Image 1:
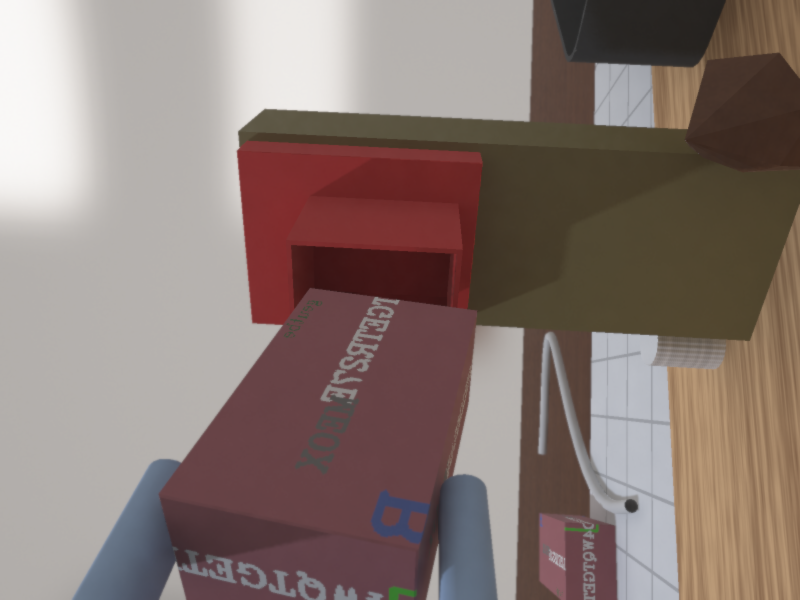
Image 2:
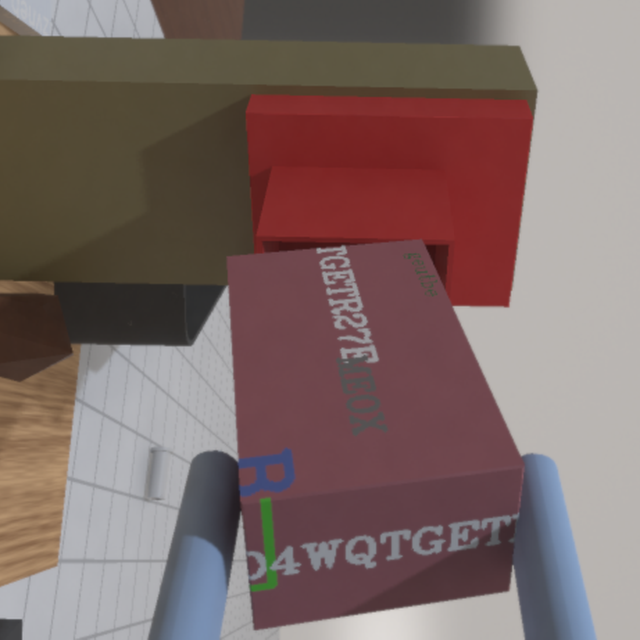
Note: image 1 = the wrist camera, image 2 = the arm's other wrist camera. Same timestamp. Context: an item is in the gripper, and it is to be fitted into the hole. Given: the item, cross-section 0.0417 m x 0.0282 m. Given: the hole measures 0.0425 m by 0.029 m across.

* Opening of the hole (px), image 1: (372, 299)
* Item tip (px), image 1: (391, 346)
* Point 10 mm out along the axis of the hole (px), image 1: (369, 318)
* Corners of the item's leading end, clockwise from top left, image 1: (310, 287), (477, 309), (468, 402), (316, 377)
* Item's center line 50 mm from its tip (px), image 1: (326, 495)
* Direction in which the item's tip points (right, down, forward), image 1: [0.23, -0.49, 0.84]
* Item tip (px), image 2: (327, 301)
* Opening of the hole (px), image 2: (354, 294)
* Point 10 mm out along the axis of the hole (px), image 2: (353, 320)
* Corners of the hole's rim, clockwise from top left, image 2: (261, 240), (448, 244), (441, 344), (267, 340)
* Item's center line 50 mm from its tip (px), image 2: (365, 465)
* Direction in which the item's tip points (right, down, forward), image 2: [-0.17, -0.48, 0.86]
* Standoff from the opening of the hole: 12 mm
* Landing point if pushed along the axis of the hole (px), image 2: (330, 270)
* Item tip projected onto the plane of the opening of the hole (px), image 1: (394, 322)

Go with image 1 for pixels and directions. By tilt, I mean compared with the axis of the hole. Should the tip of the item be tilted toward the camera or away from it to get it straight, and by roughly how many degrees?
Away from the camera, 3°

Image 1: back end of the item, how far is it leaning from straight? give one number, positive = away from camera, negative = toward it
+3°

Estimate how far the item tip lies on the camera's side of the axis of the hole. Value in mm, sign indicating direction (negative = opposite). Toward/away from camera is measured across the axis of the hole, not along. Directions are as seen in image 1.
-6

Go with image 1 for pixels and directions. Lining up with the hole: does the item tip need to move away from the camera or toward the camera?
Toward

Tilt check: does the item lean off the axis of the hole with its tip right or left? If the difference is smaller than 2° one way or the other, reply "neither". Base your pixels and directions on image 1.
Right

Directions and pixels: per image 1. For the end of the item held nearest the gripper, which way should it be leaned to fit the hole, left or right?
right

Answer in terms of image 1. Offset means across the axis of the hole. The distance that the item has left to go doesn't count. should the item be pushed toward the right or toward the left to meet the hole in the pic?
toward the left

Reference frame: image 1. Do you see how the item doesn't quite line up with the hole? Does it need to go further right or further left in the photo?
It needs to go further left.

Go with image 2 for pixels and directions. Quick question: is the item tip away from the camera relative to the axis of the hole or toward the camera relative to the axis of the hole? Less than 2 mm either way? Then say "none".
Toward

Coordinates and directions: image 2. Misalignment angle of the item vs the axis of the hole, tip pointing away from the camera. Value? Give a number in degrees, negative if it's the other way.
3

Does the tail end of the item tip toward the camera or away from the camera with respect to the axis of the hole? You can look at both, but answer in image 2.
Toward
